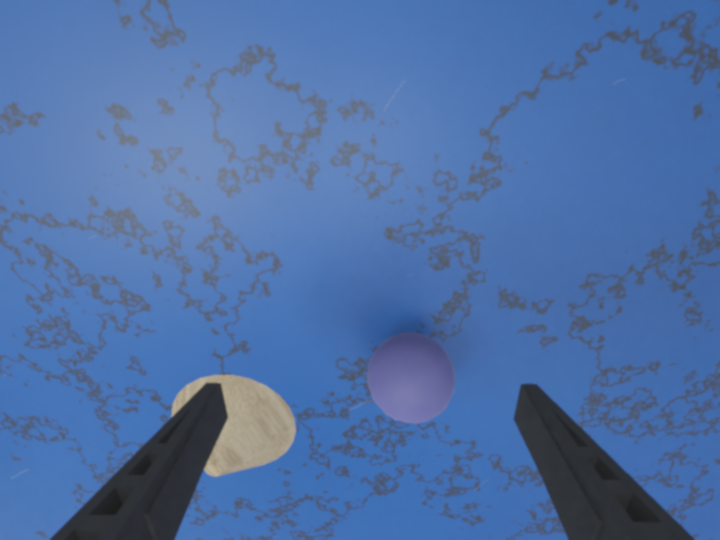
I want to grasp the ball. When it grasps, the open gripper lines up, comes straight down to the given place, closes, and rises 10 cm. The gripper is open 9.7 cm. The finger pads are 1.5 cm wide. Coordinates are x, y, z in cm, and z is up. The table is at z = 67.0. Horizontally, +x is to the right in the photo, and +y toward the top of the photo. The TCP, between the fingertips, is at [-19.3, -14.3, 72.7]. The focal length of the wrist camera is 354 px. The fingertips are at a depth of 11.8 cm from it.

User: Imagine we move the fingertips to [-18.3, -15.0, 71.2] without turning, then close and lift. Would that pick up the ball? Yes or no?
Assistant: No

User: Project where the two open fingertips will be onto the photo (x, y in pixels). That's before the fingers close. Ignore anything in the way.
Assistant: [267, 385] and [523, 386]

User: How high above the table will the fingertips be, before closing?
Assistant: 4.2 cm
